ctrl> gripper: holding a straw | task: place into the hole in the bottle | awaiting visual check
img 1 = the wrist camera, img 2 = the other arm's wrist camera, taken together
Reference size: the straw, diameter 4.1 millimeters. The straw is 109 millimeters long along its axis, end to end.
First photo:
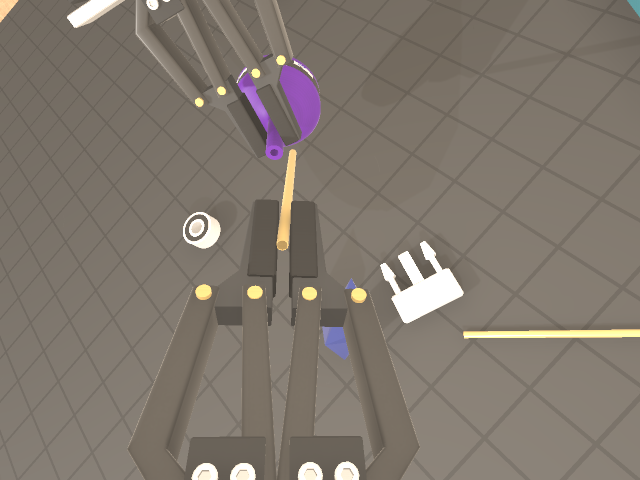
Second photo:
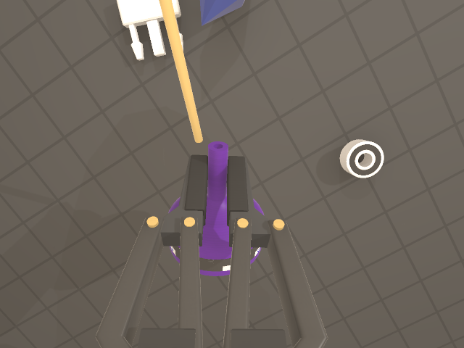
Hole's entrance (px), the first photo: x=274, y=152
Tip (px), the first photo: x=292, y=152
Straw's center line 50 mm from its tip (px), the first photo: x=289, y=183
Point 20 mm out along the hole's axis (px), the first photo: x=273, y=174
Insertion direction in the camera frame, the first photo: [-0.03, -0.75, 0.66]
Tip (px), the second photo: x=198, y=140
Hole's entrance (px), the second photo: x=218, y=146
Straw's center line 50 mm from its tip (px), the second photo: x=175, y=43
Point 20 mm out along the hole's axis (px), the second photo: x=219, y=107
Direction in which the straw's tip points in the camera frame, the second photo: [0.09, 0.60, 0.80]
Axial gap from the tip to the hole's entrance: 0.8 mm
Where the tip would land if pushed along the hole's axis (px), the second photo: x=198, y=141
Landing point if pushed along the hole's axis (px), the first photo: x=292, y=151
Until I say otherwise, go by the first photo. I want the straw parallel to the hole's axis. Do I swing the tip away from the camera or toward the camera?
Toward
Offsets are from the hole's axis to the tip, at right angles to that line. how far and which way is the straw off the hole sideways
10.6 mm right
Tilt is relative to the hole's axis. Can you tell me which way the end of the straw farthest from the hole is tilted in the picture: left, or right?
Left
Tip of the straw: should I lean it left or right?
Left.
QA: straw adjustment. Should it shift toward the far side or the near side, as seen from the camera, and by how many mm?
Far side, 1.3 mm
